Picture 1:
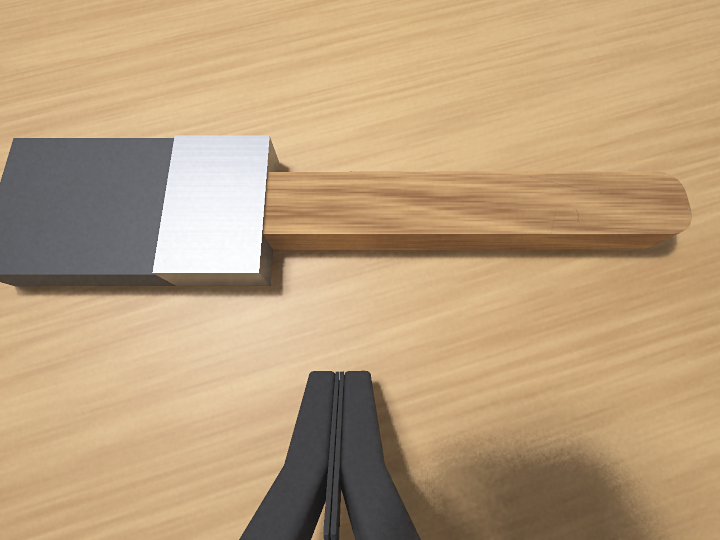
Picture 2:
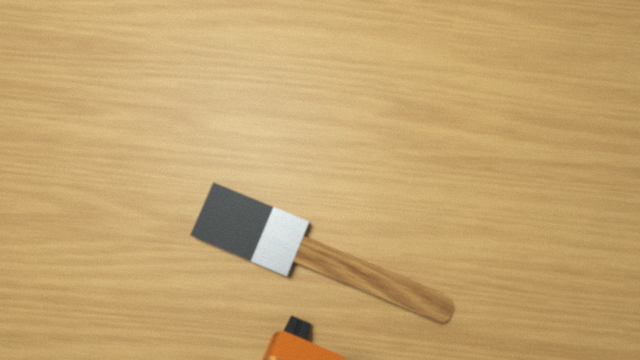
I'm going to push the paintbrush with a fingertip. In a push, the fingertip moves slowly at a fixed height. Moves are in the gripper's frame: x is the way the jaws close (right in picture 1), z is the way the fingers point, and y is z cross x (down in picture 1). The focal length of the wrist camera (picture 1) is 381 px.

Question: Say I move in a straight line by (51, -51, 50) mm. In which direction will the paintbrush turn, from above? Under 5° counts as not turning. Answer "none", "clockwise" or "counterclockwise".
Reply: counterclockwise
